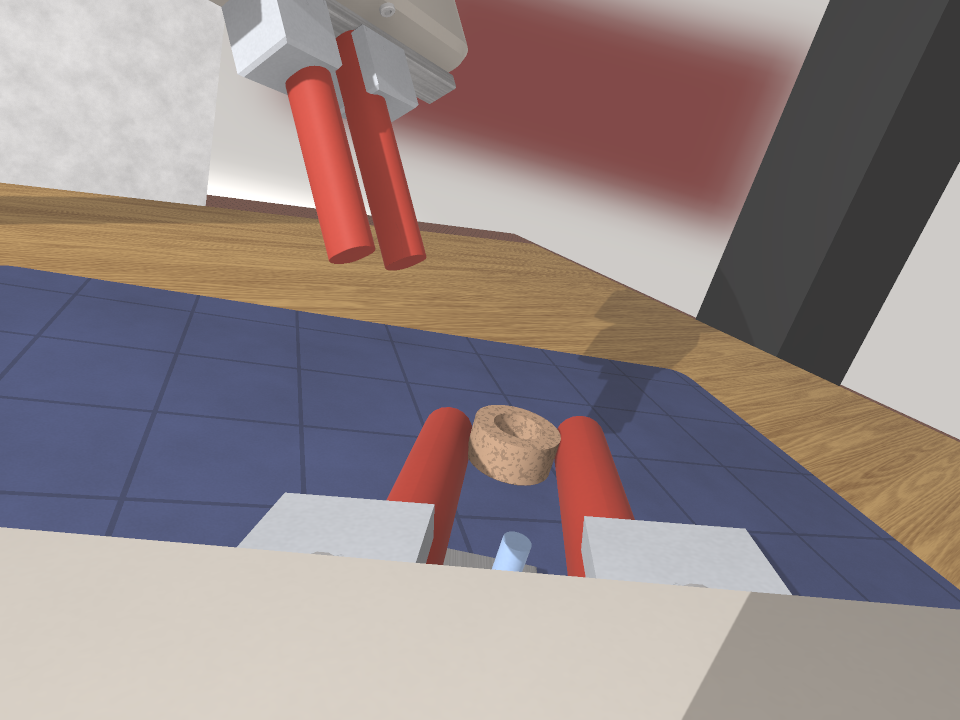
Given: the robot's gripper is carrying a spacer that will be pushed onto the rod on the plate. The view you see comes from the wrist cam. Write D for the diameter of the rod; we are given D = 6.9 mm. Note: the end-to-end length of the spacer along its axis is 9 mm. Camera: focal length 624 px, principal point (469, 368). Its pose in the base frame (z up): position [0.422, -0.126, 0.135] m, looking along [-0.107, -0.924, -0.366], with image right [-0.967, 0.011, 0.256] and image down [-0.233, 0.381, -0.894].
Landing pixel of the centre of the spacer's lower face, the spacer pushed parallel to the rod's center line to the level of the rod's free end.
(479, 544)
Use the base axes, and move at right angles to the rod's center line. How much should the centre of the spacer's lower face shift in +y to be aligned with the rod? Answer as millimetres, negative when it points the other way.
-3.9
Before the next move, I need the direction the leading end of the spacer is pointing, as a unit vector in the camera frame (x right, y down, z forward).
[-0.24, 0.90, 0.37]
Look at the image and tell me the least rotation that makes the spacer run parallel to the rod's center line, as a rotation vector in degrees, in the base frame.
[0, -1, 0]
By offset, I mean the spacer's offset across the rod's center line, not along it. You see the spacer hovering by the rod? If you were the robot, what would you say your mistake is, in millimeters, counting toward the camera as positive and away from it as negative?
+6.1 mm
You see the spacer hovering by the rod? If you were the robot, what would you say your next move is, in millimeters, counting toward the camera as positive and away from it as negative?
-6.1 mm
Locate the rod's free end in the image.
(517, 541)
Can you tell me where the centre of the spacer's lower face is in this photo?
(507, 461)
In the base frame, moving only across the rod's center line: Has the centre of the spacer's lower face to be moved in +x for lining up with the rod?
No
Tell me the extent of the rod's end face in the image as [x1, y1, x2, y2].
[502, 531, 531, 551]
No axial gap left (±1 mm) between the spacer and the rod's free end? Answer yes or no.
No
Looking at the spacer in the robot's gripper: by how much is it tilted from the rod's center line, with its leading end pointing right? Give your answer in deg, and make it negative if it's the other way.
+1
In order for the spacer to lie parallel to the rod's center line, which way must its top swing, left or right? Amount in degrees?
Right, 1 degree
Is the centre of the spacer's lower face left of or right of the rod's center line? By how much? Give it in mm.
Left, 7.7 mm
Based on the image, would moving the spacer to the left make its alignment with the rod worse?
Yes
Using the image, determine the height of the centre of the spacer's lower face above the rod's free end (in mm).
22.0 mm
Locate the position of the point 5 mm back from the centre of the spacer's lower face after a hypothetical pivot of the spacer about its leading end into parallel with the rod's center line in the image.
(514, 440)
